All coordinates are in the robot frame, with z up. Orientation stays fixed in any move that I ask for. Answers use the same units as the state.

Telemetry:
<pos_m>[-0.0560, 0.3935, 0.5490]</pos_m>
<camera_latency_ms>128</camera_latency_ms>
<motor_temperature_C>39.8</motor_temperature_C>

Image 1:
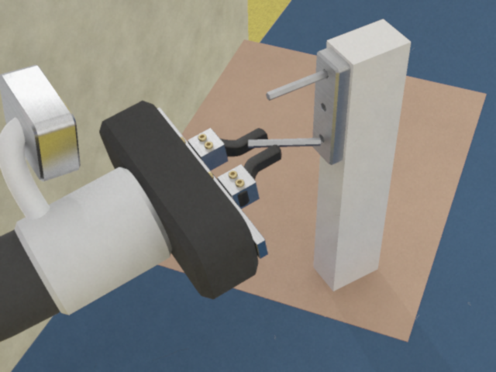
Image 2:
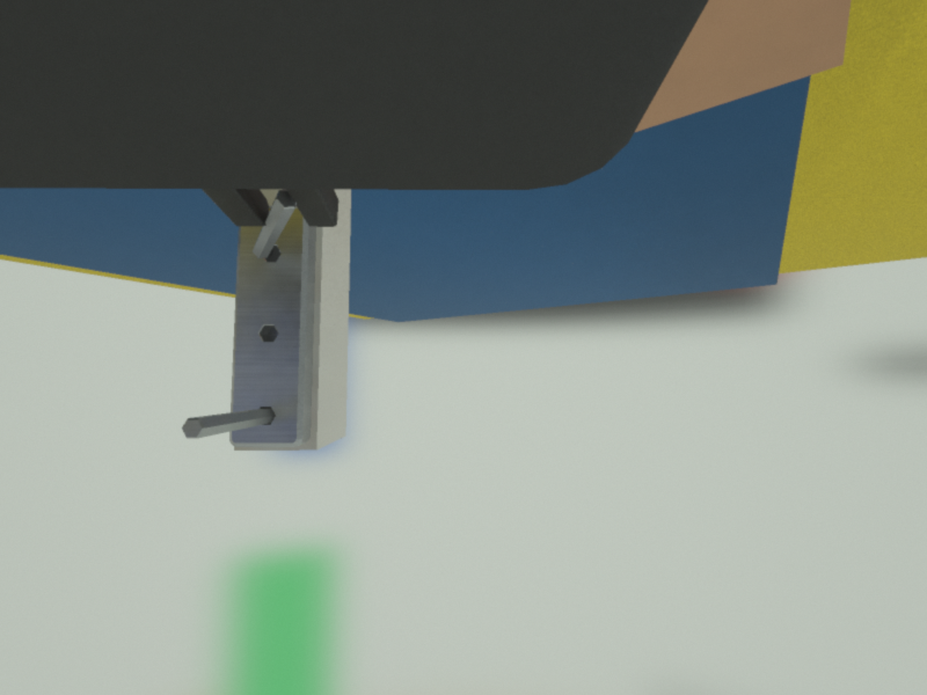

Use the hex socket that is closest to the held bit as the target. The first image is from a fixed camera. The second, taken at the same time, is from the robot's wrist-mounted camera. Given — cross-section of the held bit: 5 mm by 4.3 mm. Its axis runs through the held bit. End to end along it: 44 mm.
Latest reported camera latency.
128 ms
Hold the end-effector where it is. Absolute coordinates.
[-0.0560, 0.3935, 0.5490]
